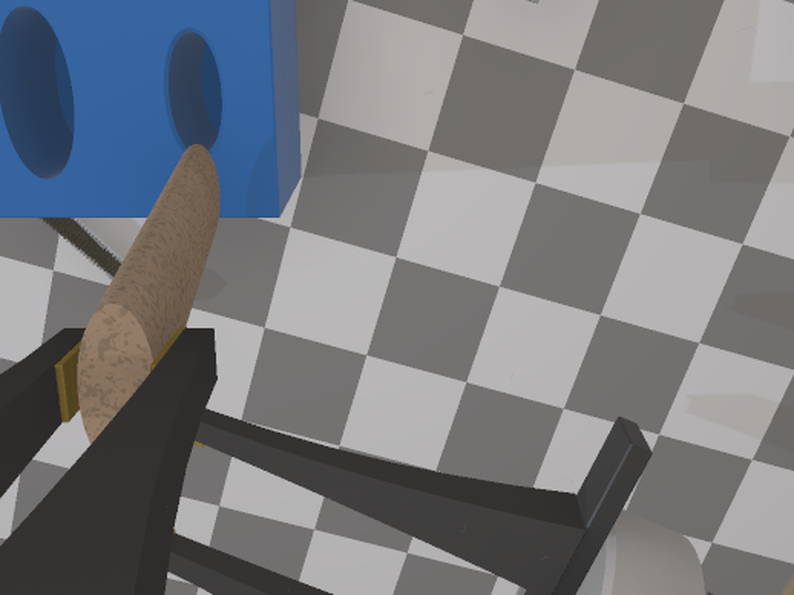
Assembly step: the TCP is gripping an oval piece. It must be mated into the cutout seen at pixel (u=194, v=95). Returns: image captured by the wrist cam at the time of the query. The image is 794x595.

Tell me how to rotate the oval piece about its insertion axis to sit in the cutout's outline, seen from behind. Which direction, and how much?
Counterclockwise, 5 degrees

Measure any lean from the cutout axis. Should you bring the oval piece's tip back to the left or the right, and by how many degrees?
The right, 4°

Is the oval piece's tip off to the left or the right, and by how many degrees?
The left, 4°

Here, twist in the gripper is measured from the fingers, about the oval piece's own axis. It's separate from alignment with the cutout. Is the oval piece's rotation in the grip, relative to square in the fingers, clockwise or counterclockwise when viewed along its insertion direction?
Clockwise

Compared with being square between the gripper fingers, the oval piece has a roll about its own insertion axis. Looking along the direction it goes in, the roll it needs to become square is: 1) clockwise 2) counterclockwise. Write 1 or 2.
2

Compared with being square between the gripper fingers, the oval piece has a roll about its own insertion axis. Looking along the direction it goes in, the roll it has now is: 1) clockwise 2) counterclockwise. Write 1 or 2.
1

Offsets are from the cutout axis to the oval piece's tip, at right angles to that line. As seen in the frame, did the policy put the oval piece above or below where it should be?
Below

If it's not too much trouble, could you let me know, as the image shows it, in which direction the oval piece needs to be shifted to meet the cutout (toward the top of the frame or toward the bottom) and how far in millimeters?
Toward the top of the frame, 25.2 mm

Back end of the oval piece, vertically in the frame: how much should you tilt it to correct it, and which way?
5°, up
